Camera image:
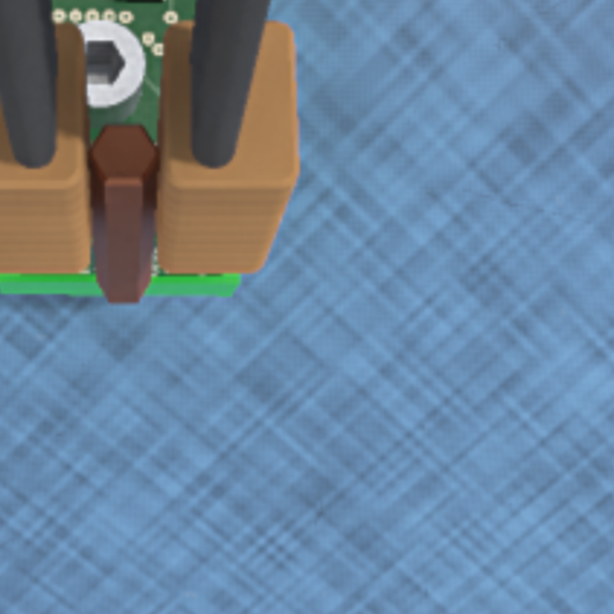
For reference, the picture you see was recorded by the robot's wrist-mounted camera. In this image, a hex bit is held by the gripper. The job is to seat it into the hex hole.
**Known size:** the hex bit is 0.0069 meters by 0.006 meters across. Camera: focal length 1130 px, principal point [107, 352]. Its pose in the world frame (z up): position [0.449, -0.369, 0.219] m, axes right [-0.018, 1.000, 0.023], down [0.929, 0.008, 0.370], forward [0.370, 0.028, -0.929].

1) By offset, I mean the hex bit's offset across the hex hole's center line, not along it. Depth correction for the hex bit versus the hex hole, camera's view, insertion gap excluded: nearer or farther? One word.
farther
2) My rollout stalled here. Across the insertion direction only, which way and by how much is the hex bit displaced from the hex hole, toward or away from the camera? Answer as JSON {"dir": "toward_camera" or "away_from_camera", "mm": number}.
{"dir": "toward_camera", "mm": 32.8}
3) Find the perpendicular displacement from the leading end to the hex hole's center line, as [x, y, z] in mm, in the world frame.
[-28.9, -2.9, -16.5]
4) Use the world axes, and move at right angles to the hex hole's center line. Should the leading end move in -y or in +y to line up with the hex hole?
-y
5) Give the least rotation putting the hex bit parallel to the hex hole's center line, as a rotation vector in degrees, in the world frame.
[-2, 6, -1]
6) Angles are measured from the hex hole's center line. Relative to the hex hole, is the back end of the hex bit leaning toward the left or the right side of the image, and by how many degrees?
Toward the left side, 3 degrees
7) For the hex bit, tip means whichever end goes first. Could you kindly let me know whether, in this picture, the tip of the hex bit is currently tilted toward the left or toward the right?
The tip is tilted toward the right.
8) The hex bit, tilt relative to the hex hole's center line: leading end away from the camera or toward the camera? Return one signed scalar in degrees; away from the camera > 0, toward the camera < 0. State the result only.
-5
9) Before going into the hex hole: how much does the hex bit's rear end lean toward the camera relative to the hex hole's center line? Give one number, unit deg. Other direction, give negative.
-5
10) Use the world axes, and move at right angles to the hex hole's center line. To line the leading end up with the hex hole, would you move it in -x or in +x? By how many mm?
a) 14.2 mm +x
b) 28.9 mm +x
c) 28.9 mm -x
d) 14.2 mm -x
c
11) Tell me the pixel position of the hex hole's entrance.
[99, 62]
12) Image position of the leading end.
[123, 282]
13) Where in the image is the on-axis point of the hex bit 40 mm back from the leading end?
[123, 152]
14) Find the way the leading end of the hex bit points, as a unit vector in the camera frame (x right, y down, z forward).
[0.01, 0.24, 0.97]
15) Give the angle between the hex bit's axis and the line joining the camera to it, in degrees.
17°
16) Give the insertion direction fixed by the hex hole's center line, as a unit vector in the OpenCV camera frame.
[-0.03, 0.14, 0.99]
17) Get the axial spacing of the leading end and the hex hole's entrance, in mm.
10.8 mm
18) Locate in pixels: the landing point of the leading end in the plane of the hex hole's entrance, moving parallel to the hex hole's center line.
[120, 298]
